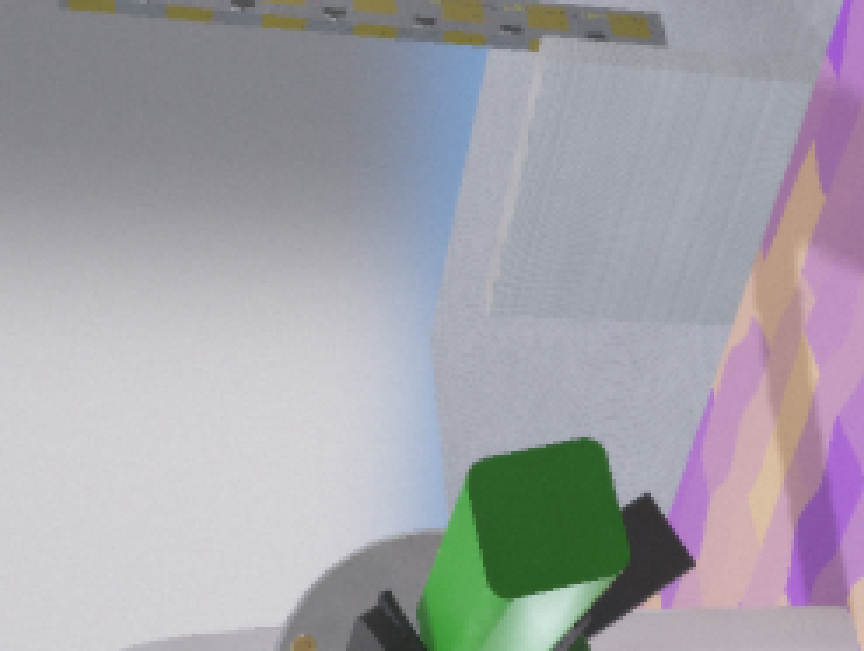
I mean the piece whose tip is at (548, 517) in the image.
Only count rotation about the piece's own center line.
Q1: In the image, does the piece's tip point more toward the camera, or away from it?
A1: toward

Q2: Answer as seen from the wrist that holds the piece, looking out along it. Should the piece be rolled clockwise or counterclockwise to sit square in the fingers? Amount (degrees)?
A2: clockwise, 21°

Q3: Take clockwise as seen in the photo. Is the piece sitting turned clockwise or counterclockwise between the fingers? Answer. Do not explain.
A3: clockwise
